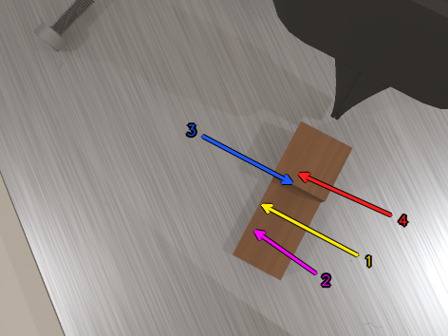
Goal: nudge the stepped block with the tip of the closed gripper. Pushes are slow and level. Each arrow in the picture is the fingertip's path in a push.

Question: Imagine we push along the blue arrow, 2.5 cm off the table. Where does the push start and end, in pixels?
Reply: From (203, 136) to (290, 182)

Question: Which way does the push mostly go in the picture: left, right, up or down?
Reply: right

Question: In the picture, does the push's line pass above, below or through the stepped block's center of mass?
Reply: Through it

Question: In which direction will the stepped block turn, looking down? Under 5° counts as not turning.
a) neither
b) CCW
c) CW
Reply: a
